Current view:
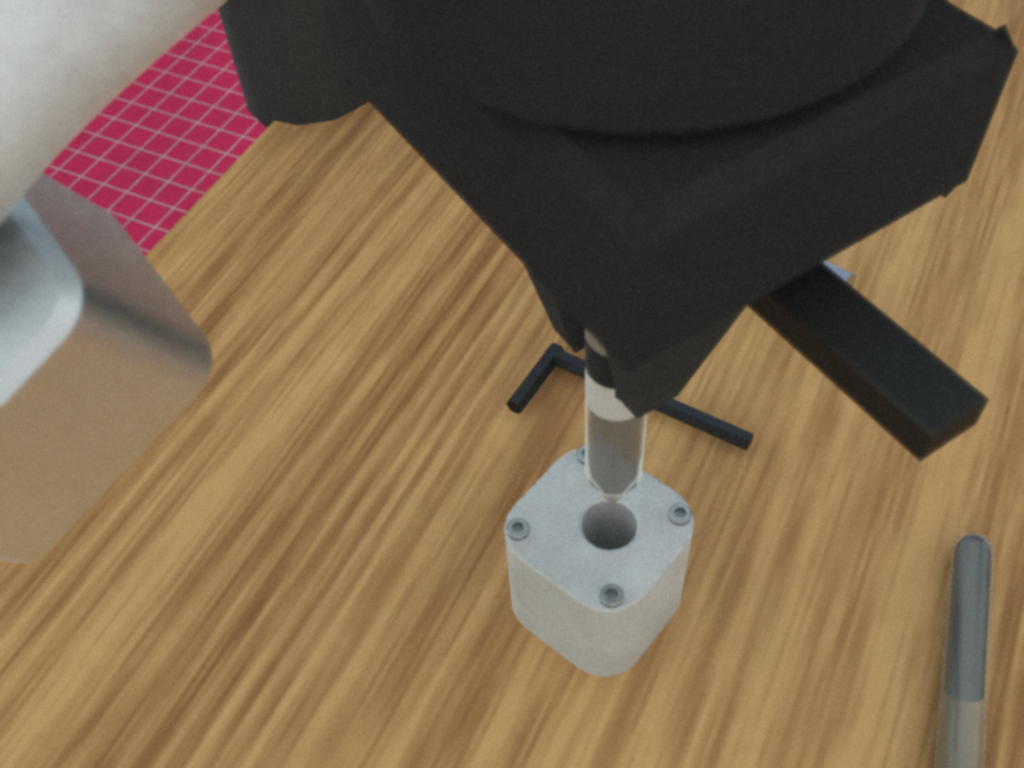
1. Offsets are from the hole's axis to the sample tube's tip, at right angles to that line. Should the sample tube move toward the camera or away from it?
away

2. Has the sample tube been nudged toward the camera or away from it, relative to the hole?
Toward it

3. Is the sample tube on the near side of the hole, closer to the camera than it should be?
Yes
